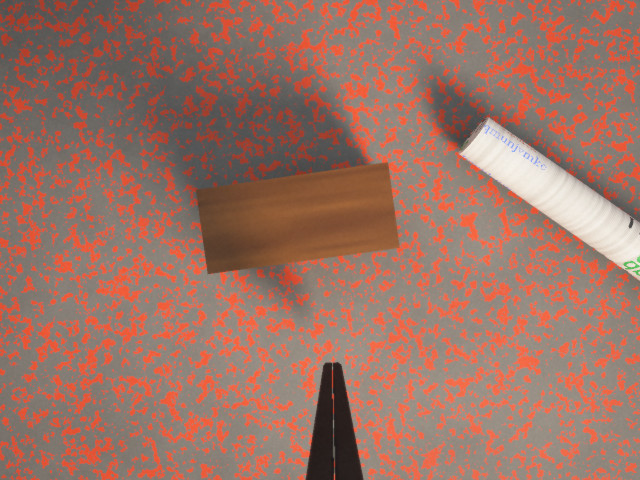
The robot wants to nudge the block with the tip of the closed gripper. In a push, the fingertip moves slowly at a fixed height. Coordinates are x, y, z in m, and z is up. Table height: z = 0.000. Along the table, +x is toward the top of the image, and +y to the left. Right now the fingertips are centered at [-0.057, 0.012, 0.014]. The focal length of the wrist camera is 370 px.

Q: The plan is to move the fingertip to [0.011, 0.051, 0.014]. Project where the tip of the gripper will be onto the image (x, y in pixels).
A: [224, 182]

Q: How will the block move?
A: It slides, and turns clockwise by about 45° (seen from above).

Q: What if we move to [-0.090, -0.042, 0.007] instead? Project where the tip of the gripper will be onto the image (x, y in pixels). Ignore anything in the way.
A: [472, 448]

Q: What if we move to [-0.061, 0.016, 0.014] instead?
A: [320, 379]

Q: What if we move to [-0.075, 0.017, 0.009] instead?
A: [318, 409]

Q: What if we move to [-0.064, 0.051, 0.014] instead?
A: [225, 384]

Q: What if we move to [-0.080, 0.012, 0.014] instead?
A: [330, 430]
